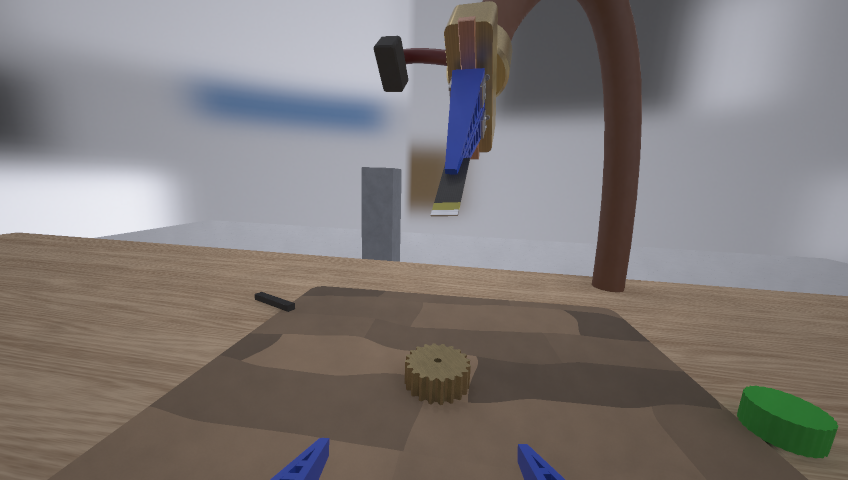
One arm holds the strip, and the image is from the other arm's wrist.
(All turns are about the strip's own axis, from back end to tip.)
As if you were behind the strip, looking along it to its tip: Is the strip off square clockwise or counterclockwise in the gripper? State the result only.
clockwise

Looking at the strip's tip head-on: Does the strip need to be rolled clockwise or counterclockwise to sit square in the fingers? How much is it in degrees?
clockwise, 7°
